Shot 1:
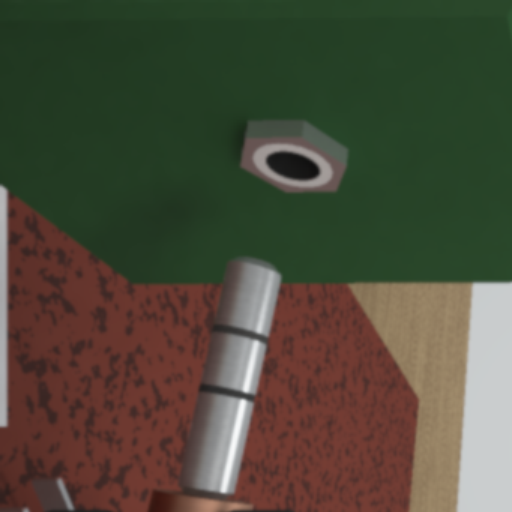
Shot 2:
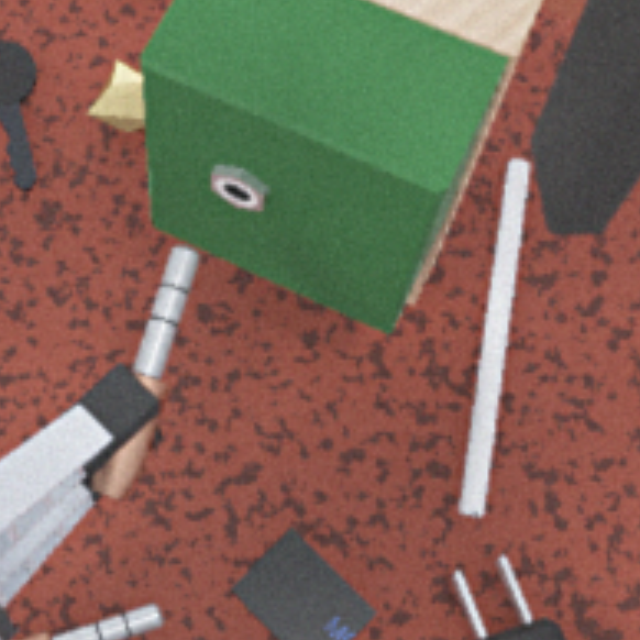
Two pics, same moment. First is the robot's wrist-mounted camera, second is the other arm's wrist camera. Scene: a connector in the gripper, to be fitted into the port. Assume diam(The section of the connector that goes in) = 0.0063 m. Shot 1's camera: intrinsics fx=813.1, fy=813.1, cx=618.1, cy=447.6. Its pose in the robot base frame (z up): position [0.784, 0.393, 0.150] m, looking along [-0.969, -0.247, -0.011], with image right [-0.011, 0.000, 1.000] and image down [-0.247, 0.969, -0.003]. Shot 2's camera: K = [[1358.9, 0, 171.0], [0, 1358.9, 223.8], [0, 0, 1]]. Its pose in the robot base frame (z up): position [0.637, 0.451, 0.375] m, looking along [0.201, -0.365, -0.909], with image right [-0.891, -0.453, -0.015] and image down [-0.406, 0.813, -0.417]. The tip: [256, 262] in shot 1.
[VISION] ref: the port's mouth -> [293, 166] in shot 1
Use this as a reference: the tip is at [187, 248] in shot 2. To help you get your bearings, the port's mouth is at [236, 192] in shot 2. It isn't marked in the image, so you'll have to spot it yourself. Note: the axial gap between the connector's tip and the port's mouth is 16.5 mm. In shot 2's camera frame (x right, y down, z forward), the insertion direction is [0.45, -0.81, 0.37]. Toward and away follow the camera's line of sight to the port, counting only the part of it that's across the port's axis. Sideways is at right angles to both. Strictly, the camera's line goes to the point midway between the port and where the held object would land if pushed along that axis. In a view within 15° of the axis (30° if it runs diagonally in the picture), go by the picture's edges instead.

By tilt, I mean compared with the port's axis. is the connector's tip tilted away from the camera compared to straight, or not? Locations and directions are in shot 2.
no

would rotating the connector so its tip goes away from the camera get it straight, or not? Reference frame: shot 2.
yes

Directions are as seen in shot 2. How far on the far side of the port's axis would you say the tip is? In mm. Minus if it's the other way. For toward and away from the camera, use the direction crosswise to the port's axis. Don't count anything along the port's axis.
2.2

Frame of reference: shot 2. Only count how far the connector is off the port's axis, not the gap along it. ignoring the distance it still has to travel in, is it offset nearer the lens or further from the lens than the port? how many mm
further from the lens, 2.2 mm

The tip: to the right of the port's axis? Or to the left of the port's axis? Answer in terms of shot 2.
left

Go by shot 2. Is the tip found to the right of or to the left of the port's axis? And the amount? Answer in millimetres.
left, 3.6 mm

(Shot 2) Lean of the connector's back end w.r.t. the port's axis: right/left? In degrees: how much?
right, 10.4°

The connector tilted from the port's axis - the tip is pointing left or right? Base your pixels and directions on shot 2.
left
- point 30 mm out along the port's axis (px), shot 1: [270, 374]
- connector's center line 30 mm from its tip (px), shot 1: [204, 496]
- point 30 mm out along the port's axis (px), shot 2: [175, 305]
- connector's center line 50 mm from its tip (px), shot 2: [115, 469]
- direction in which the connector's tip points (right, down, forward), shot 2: [0.30, -0.92, 0.23]
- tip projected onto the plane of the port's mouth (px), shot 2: [220, 188]
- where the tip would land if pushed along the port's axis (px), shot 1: [270, 148]

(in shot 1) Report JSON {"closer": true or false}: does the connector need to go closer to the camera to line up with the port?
{"closer": false}

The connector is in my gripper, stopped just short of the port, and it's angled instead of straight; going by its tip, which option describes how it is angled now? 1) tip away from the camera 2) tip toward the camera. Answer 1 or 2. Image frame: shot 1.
2

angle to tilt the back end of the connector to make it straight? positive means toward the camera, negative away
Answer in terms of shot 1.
+12.2°
